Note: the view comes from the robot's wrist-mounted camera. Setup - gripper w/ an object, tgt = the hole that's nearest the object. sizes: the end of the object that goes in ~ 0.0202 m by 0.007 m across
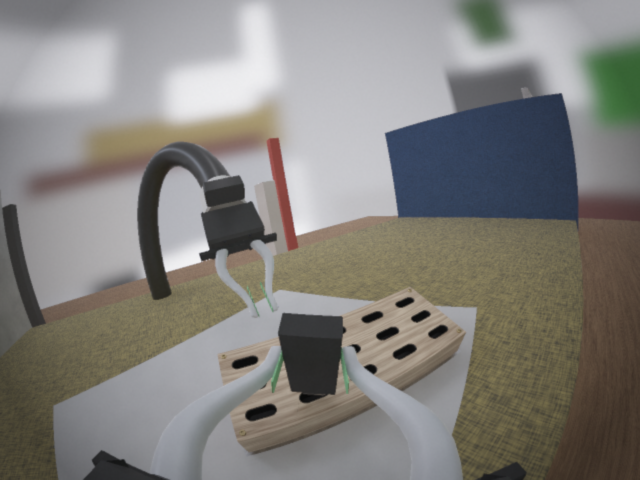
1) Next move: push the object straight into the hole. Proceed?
Not yet. Tilt the object's back end 6° away from the camera, pivoting on its tip. Twist it 29° counterclockwise, as seen from its back end. Then guide it straight in.
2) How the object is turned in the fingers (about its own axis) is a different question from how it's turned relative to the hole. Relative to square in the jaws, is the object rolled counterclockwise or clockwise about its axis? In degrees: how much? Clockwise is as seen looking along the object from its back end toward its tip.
4° clockwise
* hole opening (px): x=314, y=394
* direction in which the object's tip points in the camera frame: [0.00, 0.84, 0.54]
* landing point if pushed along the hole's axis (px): x=314, y=394
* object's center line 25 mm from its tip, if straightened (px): x=311, y=372
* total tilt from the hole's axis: 6°
